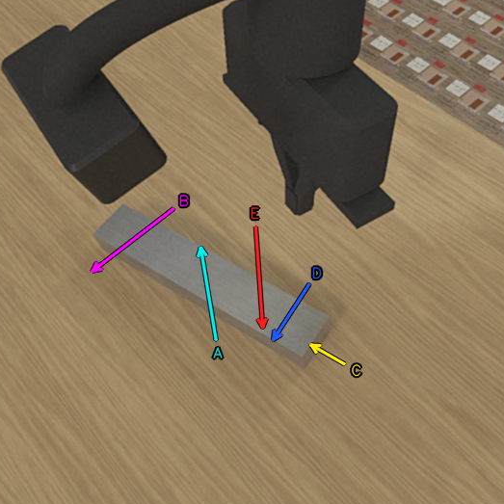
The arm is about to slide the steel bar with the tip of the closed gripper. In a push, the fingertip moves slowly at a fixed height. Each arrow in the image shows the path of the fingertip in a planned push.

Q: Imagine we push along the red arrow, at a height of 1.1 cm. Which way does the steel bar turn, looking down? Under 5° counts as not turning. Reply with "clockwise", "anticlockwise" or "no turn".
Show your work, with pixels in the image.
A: The push goes from [255, 227] to [262, 327].
In the image, it goes mostly down.
The center of mass is at [207, 280].
The push's line passes right of the center of mass.
Pushing down, right of the center of mass, turns it clockwise.
Answer: clockwise
